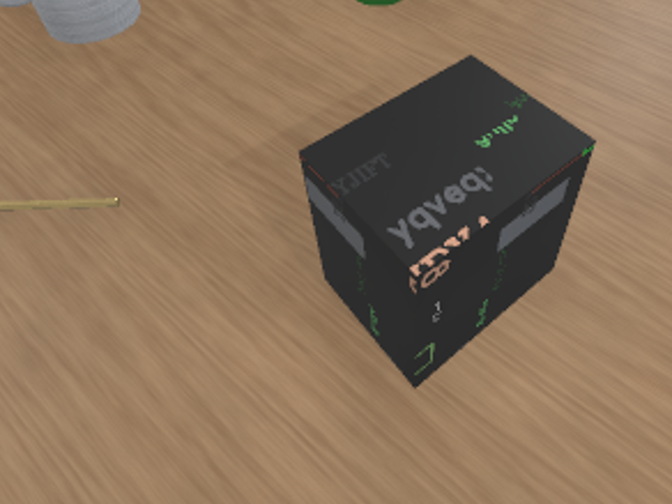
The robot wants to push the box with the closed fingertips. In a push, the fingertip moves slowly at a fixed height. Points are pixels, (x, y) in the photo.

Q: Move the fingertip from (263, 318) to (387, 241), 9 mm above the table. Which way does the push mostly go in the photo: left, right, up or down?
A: right

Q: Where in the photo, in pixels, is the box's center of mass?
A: (443, 218)

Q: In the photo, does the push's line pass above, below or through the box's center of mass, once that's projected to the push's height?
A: Above it

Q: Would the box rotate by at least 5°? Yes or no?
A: Yes
